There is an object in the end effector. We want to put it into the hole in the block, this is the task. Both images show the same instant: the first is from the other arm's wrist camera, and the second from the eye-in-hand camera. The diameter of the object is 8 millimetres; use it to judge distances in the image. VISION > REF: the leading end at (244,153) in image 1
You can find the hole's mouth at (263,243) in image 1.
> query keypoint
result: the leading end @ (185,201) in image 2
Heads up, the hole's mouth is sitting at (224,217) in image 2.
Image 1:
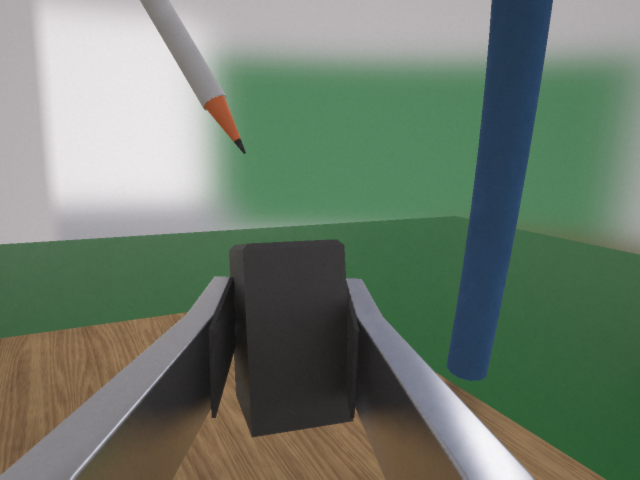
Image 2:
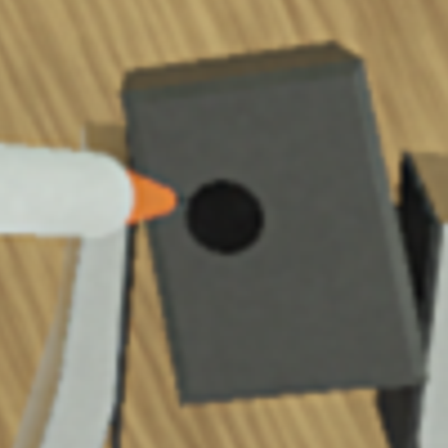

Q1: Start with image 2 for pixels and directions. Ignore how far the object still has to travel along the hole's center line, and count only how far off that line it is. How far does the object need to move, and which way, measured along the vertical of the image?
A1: 4.7 mm toward the bottom
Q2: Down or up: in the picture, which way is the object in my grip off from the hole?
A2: up
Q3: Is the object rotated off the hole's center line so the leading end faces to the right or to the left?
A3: right
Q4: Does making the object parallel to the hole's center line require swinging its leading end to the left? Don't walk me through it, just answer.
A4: yes
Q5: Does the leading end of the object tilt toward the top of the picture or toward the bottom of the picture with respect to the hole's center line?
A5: down
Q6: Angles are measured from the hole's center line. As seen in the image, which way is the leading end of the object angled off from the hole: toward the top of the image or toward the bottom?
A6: bottom
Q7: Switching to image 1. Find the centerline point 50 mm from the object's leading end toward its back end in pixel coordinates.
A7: (164,17)
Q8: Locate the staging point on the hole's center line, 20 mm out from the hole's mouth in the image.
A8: (260,175)
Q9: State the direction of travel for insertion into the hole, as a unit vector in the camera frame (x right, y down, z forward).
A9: [0.05, 1.00, -0.01]
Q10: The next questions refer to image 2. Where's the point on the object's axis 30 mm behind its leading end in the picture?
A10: (30,190)
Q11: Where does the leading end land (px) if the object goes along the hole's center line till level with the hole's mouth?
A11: (182,174)
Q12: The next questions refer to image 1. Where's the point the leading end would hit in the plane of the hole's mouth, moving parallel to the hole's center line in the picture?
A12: (249,244)
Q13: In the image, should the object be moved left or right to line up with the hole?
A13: Right
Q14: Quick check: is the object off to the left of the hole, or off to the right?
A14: It's off to the left.
